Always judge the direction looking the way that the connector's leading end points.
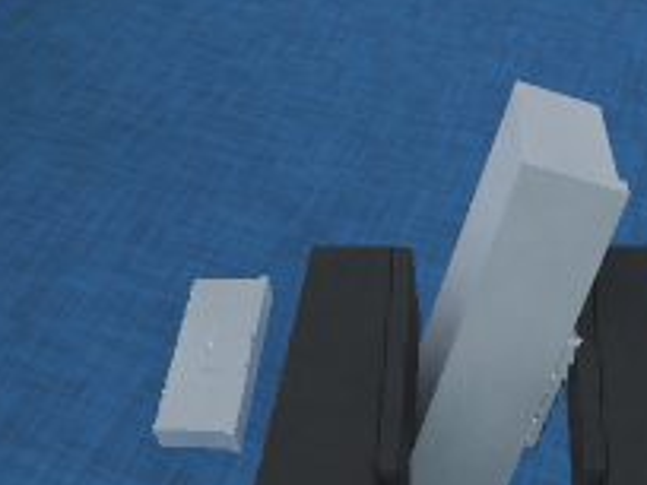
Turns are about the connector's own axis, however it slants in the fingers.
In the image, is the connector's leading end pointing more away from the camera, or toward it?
Away
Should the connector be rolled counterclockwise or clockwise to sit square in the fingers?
Counterclockwise
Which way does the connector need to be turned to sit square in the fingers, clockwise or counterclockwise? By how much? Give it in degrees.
Counterclockwise, 18°
